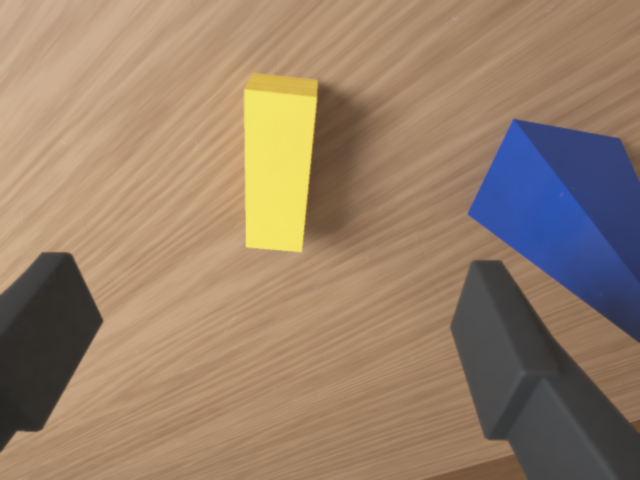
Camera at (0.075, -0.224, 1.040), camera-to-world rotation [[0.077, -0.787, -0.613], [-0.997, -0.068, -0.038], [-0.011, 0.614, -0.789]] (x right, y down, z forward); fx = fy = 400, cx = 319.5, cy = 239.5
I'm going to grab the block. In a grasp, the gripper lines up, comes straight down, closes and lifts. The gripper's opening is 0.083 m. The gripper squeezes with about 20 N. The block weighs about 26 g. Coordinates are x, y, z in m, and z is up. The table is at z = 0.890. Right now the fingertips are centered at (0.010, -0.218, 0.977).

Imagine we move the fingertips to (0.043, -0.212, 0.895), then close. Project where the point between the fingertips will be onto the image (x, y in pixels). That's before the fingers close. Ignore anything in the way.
(281, 46)

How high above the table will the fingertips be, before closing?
0.005 m

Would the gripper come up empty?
Yes.
